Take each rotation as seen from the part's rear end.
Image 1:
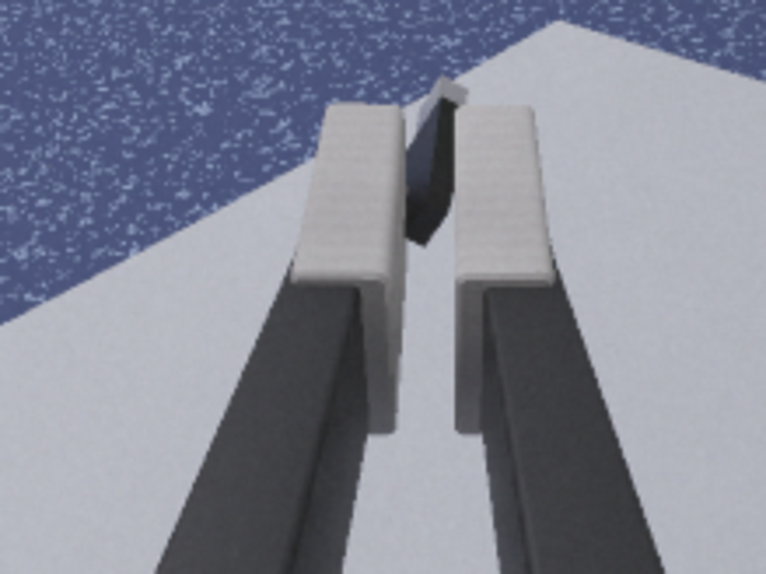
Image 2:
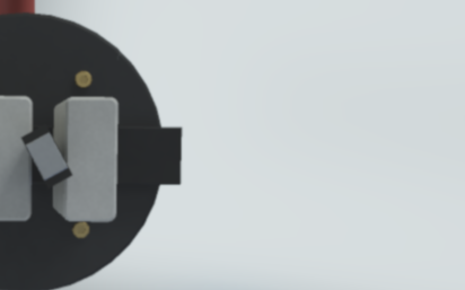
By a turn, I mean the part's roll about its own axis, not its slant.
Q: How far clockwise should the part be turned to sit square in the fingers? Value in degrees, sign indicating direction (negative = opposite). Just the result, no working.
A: -29
